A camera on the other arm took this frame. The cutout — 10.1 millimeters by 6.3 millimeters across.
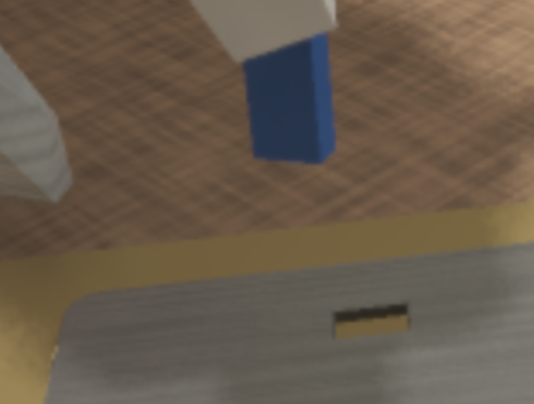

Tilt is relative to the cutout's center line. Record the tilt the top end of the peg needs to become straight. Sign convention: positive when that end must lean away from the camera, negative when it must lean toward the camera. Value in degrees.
-10.3°
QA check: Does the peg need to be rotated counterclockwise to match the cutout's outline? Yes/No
Yes
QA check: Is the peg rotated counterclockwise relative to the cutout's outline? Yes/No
No
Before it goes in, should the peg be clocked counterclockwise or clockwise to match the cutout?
counterclockwise
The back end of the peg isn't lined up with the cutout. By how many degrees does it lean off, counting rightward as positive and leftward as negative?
+4.9°
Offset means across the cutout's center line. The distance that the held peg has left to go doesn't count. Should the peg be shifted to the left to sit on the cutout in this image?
No
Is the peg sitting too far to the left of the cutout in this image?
Yes
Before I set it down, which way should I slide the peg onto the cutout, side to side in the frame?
Right
